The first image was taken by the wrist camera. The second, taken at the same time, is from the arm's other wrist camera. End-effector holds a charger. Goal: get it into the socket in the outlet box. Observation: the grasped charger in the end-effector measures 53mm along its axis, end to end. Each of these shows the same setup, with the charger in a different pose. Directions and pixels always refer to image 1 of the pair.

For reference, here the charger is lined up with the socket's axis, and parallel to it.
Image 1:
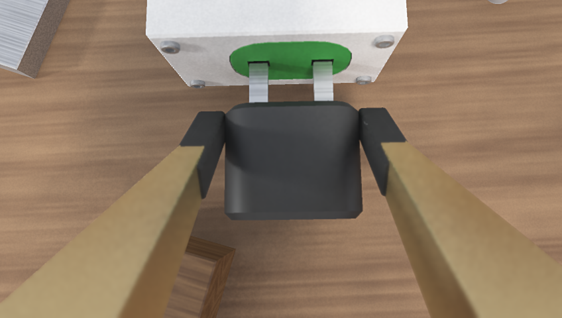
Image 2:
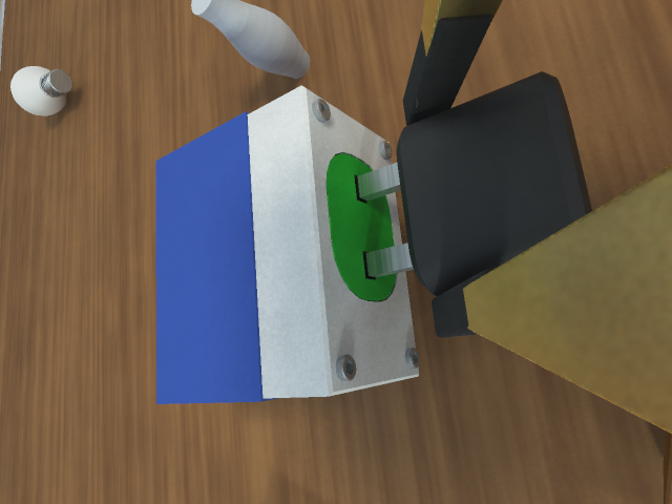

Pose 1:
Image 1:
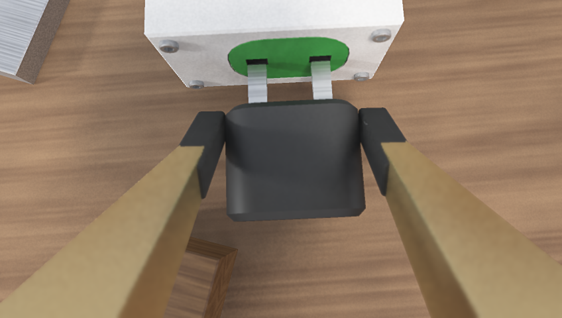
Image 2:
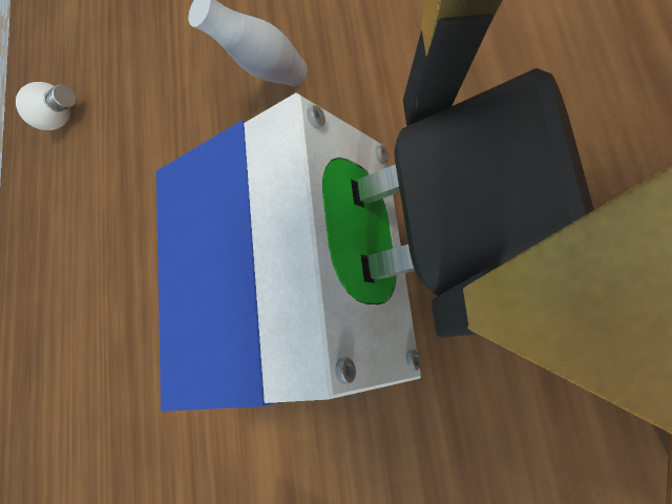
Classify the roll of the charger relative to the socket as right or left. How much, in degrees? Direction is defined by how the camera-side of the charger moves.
0 degrees
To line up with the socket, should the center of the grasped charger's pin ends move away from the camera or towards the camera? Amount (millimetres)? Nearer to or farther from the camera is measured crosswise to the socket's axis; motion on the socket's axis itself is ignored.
0 mm
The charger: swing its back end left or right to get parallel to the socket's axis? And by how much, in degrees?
0 degrees
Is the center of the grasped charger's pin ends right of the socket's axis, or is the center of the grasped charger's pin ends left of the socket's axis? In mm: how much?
0 mm
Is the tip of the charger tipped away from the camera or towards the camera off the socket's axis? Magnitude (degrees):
away, 1 degree
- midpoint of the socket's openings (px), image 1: [288, 60]
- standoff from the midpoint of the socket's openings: 1 mm

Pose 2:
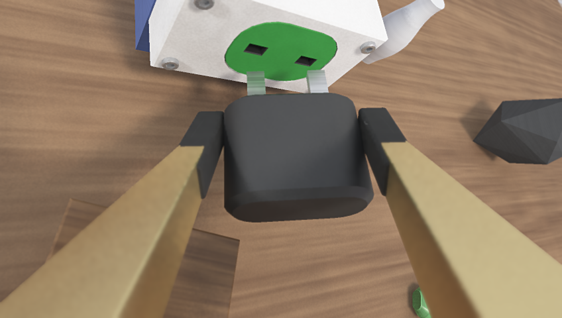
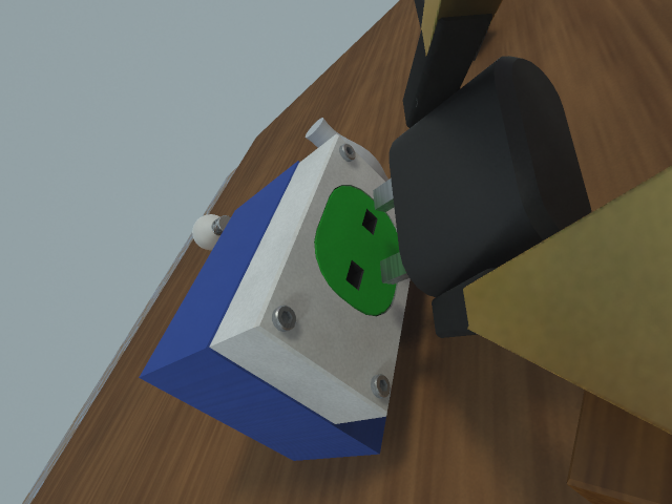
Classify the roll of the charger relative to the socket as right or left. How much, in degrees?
left, 27 degrees
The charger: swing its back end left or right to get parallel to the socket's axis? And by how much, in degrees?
right, 3 degrees
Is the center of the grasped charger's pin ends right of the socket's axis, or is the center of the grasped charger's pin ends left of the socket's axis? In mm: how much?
0 mm
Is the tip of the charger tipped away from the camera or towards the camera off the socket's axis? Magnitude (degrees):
away, 10 degrees
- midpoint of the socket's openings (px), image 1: [281, 55]
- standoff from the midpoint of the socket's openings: 8 mm

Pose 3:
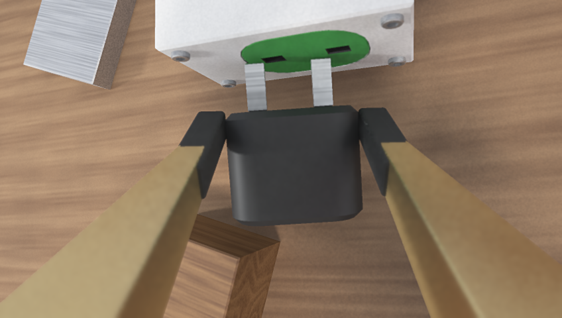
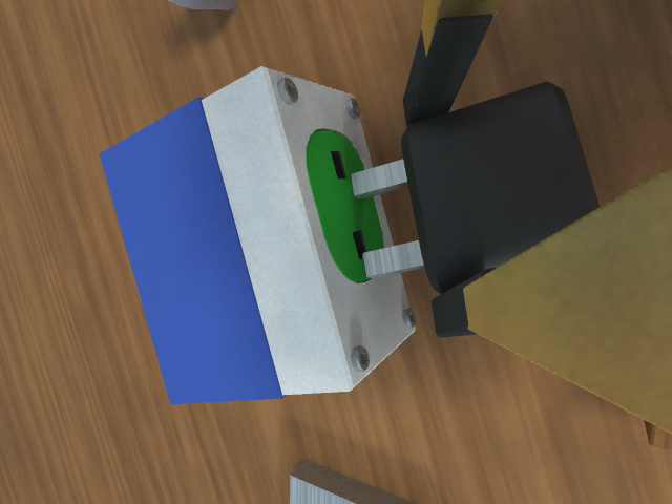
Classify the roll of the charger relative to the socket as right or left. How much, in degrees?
right, 17 degrees
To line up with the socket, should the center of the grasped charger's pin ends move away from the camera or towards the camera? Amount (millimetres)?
towards, 1 mm
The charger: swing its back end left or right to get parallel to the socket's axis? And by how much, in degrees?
left, 2 degrees
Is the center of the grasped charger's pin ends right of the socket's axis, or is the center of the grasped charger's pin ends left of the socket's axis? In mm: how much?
left, 6 mm
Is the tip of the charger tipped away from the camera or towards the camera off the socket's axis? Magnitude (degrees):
towards, 11 degrees
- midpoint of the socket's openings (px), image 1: [305, 54]
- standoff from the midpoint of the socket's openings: 1 mm

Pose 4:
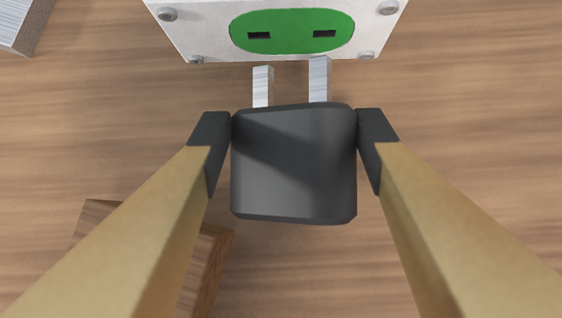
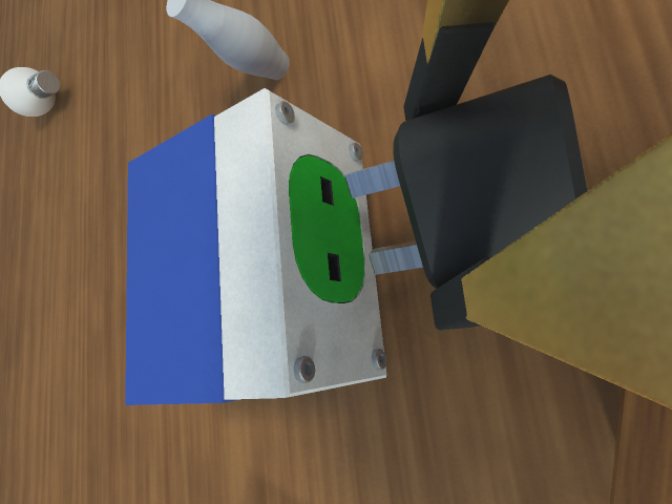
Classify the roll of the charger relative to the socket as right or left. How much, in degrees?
left, 28 degrees
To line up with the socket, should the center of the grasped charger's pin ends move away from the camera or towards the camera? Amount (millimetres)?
towards, 3 mm
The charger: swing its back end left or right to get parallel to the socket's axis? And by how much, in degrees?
right, 1 degree
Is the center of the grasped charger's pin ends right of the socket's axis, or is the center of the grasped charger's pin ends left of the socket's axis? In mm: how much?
left, 1 mm
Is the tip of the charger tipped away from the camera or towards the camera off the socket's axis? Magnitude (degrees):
towards, 7 degrees
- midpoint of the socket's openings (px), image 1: [291, 34]
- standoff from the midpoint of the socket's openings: 9 mm
